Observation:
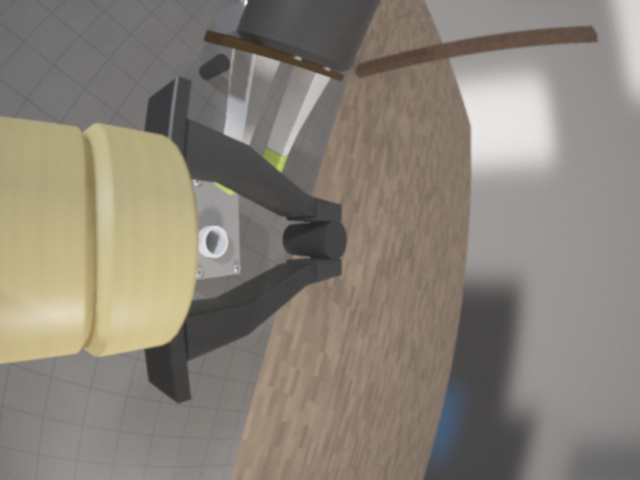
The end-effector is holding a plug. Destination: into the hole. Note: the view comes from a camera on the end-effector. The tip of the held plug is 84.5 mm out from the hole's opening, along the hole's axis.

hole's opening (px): [216, 241]
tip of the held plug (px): [293, 239]
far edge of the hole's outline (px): [226, 241]
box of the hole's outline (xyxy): [205, 228, 226, 254]
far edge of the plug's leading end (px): [303, 239]
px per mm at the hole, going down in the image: 1.3
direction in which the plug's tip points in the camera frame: [-0.79, -0.01, 0.61]
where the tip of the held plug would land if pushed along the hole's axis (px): [205, 239]

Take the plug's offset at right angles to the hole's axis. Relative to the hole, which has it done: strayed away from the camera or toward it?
toward

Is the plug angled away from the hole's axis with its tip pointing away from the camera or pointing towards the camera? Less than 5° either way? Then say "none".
none
